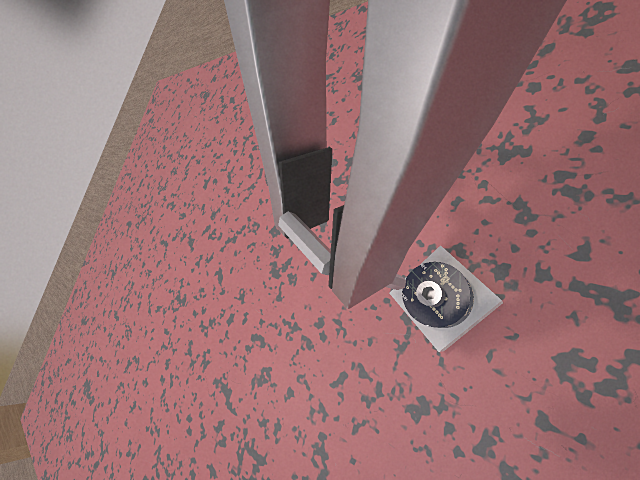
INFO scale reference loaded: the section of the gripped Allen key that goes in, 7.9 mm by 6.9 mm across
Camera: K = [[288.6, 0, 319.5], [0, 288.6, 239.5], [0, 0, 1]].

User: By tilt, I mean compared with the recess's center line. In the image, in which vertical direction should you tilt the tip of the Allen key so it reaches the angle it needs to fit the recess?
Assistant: Down
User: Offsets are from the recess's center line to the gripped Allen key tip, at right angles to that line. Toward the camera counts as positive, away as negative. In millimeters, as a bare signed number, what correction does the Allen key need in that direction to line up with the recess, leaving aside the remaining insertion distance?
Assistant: 6.6
